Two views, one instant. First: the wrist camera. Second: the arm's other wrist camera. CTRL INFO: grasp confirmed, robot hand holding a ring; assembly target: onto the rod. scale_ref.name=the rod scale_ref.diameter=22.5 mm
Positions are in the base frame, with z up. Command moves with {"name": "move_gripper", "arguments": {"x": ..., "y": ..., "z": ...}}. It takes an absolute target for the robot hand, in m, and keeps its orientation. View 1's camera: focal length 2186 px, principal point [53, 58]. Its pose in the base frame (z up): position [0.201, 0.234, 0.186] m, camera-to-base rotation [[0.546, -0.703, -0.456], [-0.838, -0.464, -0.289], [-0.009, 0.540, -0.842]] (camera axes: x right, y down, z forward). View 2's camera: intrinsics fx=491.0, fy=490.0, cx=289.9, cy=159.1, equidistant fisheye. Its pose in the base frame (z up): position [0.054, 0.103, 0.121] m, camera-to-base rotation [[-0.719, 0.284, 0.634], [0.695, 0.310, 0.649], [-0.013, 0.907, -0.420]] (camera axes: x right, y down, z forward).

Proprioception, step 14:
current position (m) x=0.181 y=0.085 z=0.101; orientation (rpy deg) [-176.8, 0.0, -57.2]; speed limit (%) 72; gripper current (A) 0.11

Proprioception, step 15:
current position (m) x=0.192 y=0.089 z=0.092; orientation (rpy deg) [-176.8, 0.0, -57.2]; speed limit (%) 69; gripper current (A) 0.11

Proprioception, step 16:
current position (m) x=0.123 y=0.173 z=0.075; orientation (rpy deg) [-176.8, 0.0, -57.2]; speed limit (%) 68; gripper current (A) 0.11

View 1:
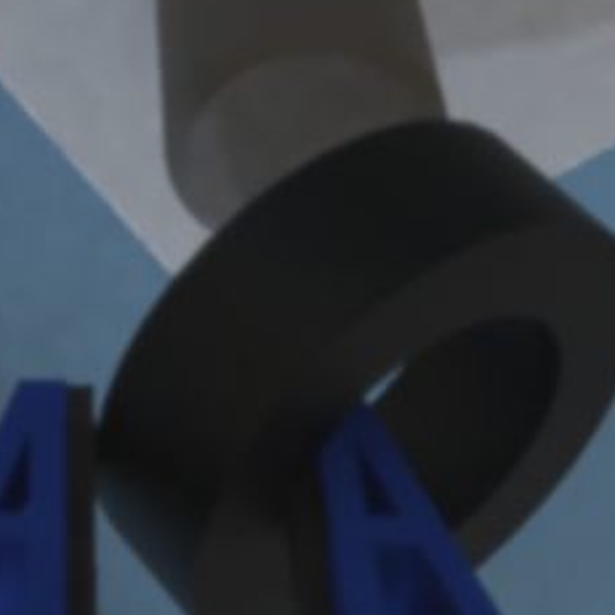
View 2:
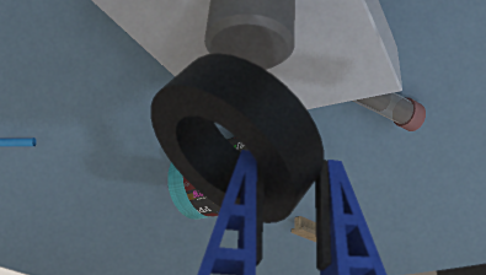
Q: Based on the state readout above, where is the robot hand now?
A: x=0.123 y=0.173 z=0.075
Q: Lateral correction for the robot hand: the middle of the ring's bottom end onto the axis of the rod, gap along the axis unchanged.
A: {"name": "move_gripper", "arguments": {"x": 0.124, "y": 0.172, "z": 0.075}}
